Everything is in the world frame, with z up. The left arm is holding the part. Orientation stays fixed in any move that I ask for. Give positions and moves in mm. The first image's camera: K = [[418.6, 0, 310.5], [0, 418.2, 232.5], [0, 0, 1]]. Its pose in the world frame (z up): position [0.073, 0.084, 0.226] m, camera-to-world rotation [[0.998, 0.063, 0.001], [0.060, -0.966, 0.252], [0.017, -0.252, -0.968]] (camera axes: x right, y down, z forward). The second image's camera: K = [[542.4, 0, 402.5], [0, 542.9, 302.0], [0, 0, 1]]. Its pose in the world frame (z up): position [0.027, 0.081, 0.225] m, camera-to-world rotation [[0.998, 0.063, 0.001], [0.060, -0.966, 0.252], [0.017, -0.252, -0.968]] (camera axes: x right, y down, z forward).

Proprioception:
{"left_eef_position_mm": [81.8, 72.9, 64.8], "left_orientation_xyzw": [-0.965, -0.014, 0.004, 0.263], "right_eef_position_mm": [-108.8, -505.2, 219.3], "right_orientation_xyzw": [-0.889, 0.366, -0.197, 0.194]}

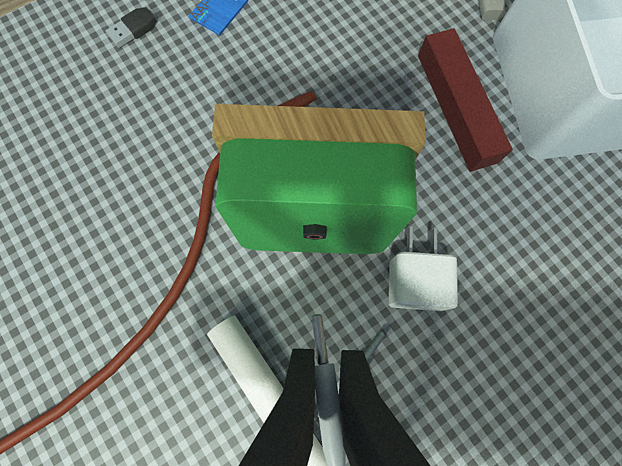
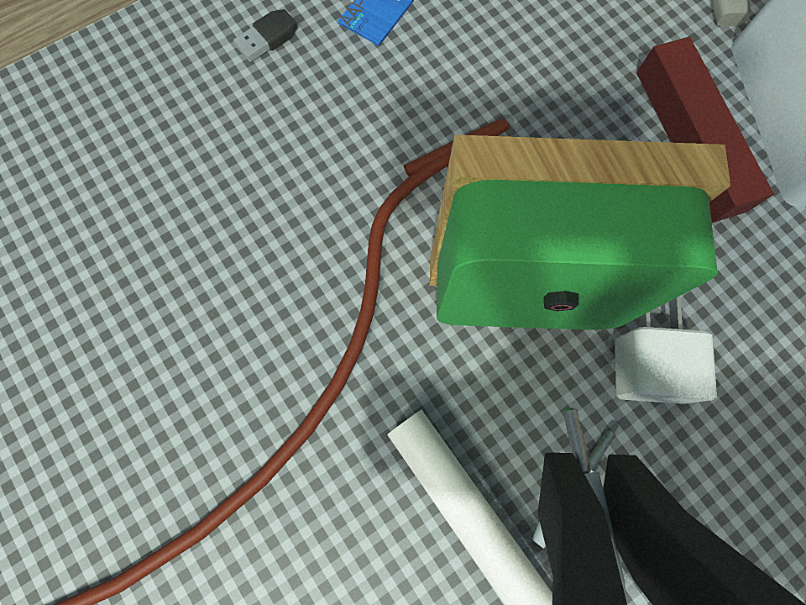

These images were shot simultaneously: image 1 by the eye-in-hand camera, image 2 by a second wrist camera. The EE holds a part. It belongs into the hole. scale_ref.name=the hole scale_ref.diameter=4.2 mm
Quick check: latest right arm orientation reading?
[-0.889, 0.366, -0.197, 0.194]
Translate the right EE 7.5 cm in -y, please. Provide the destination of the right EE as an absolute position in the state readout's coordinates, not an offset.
[-108.8, -580.2, 219.3]
